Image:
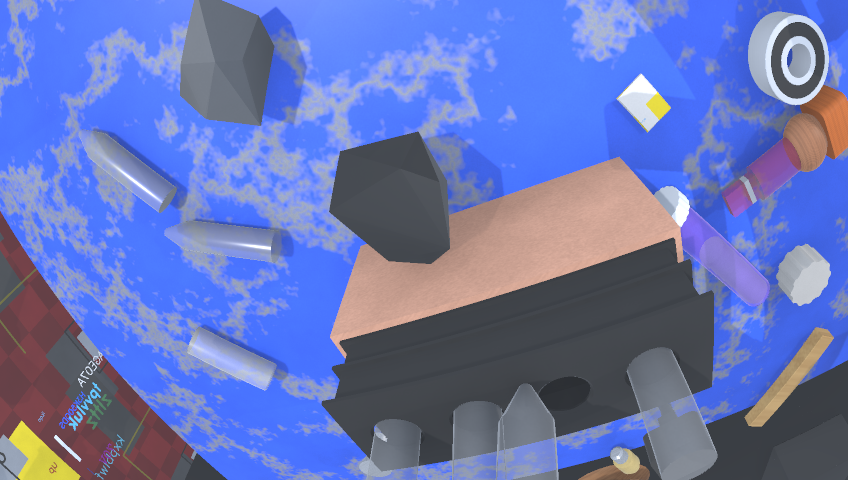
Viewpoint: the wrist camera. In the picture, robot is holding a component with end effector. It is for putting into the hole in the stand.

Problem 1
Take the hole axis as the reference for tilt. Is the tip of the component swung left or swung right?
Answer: It's swung right.
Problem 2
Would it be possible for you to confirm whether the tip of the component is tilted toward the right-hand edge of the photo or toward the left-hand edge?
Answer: It is tilted toward the right-hand edge.
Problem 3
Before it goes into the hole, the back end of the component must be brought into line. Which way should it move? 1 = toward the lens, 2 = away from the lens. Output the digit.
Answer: 2
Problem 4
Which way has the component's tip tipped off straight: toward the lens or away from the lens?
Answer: Away from the lens, by 2°.
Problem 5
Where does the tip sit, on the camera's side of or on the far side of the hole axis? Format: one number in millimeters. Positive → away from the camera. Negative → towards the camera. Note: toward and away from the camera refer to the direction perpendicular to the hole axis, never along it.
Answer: -9
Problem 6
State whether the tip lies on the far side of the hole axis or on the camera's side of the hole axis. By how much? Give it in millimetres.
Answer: Camera's side, 9 mm
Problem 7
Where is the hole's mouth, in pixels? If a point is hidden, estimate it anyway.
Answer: (565, 396)
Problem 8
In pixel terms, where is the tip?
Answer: (525, 387)
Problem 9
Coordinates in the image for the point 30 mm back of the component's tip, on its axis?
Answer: (527, 468)
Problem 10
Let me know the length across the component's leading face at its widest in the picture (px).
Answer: 13 px
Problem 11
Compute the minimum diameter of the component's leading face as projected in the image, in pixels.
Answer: 9 px
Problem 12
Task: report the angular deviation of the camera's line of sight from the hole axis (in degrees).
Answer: 52 deg
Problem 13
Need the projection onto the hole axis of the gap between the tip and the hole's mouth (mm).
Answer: 0 mm
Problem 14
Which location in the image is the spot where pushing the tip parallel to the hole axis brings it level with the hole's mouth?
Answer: (525, 387)
